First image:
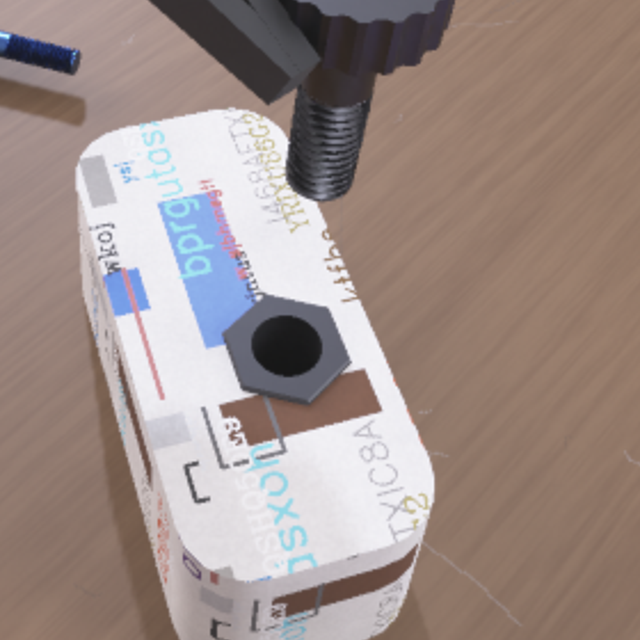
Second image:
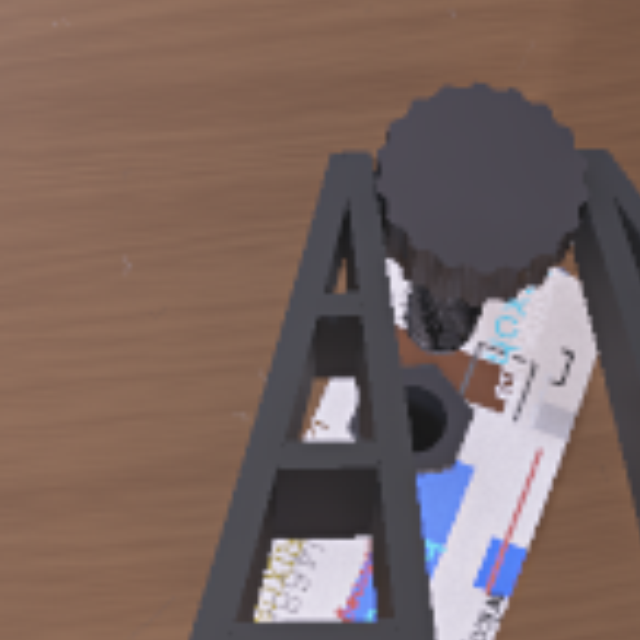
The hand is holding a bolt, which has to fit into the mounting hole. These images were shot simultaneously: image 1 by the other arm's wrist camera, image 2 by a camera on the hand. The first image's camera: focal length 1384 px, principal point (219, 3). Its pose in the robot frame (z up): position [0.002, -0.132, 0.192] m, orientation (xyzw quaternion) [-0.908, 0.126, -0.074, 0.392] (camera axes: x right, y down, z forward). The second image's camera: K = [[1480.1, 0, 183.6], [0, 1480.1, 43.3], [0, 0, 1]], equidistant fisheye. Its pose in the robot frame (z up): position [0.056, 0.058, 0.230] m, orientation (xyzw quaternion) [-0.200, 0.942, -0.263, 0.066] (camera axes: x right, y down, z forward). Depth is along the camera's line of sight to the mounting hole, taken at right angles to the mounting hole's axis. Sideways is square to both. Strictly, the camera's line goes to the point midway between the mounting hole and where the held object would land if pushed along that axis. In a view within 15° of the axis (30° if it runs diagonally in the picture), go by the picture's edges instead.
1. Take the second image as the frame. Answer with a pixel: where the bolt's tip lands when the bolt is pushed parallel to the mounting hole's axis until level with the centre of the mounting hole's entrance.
(403, 414)
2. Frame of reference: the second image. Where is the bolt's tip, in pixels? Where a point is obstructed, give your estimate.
(439, 322)
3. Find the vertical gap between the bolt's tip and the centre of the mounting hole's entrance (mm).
41.9 mm
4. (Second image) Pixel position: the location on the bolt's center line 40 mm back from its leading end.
(480, 182)
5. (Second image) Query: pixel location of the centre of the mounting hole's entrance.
(412, 419)
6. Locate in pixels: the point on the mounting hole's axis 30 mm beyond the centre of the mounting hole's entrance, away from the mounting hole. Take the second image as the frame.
(437, 357)
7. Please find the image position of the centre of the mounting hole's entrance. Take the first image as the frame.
(286, 345)
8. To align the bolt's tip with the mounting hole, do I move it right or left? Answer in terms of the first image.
left
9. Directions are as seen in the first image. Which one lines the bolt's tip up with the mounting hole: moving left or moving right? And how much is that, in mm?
left, 1.6 mm
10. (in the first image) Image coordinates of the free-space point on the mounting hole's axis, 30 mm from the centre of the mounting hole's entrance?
(300, 229)
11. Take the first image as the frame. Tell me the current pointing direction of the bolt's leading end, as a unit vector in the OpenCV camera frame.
[-0.07, 0.72, 0.69]
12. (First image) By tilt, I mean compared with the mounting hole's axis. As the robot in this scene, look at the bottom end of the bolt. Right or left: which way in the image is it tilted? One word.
left
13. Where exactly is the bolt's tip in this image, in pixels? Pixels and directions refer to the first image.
(318, 175)
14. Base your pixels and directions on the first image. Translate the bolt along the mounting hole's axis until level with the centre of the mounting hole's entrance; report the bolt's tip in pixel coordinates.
(296, 344)
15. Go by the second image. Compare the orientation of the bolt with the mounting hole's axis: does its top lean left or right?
left
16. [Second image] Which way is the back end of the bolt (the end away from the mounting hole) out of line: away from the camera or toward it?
Away from the camera
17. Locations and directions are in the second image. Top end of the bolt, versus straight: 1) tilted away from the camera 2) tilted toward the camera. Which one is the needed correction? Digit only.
2
